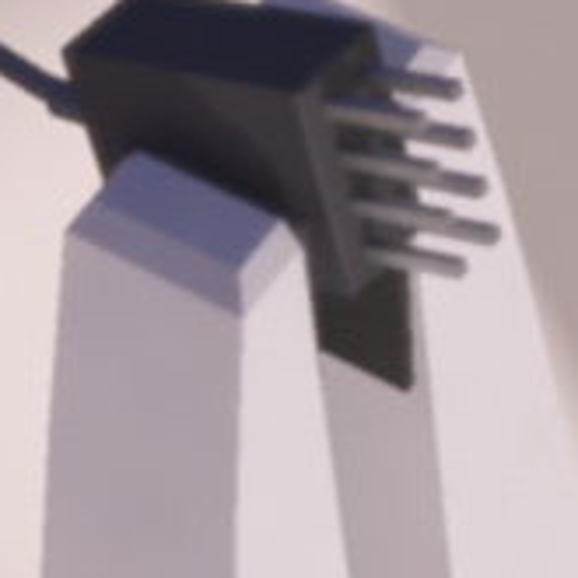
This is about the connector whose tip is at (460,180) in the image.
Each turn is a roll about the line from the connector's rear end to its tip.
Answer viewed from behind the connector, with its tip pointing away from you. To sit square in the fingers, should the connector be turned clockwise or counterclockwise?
clockwise
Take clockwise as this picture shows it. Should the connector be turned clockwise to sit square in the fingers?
no
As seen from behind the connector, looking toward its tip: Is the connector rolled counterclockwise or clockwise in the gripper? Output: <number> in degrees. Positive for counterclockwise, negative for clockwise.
9
